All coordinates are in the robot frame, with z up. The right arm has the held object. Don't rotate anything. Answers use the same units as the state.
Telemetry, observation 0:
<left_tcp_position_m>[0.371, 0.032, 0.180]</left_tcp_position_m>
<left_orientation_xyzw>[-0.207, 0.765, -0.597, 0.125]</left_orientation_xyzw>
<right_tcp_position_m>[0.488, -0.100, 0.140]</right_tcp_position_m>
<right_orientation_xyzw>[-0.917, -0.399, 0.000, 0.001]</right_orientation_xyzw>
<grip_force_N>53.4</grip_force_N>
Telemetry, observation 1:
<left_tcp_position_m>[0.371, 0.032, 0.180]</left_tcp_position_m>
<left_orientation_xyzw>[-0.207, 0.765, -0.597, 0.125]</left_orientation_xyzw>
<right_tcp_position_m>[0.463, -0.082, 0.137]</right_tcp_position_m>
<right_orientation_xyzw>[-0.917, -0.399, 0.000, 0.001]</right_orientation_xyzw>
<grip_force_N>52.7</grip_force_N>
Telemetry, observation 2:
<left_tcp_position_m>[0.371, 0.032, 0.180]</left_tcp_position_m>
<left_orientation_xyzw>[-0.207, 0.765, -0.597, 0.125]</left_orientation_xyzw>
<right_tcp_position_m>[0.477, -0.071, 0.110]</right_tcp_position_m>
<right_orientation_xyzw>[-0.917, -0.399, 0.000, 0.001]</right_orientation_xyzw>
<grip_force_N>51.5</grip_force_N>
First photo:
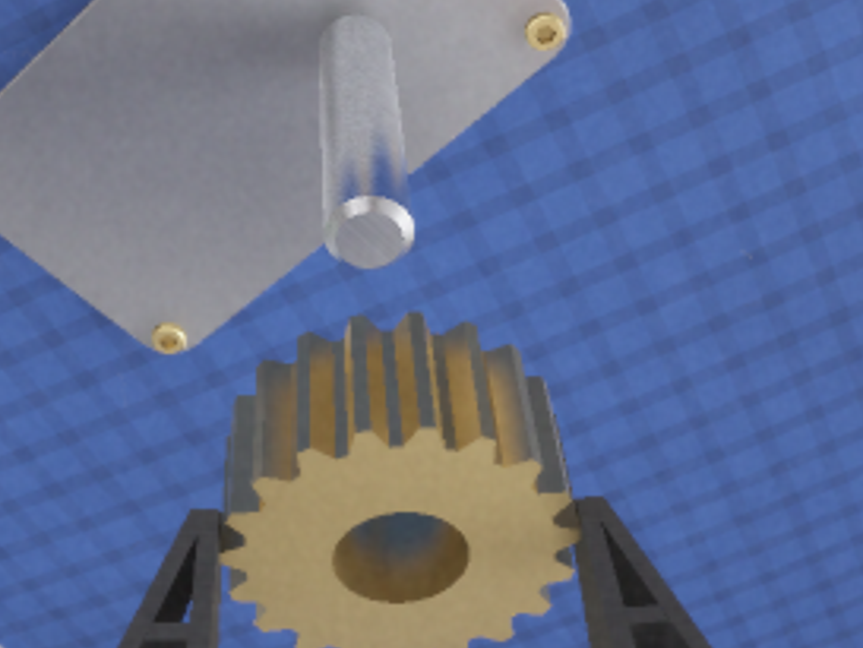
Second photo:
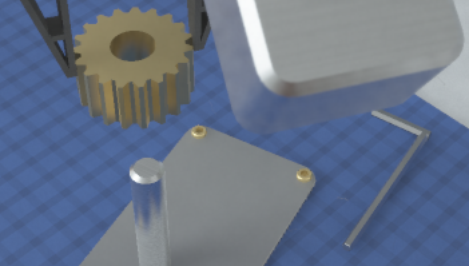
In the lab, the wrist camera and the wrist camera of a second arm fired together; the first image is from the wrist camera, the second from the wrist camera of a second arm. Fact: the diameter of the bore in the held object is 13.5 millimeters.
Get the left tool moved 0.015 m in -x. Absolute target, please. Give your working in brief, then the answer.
Now at [0.371, 0.032, 0.180]
Move by [-0.015, 0.000, 0.000]
x: 0.371 - 0.015 = 0.356
y: 0.032 + 0.000 = 0.032
z: 0.180 + 0.000 = 0.180
Final answer: [0.356, 0.032, 0.180]
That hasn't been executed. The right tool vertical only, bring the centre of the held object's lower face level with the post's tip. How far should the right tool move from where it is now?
[0.000, 0.000, -0.038]
